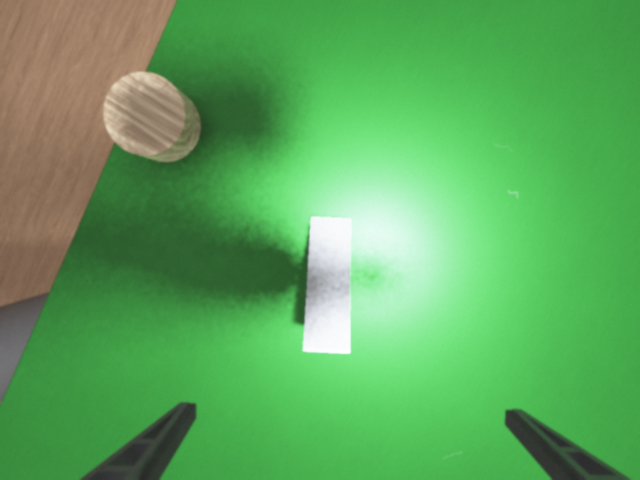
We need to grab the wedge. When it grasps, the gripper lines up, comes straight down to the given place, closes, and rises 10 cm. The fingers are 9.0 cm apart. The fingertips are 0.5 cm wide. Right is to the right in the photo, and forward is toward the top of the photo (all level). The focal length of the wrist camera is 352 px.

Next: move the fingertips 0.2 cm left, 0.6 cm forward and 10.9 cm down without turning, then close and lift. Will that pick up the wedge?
Yes
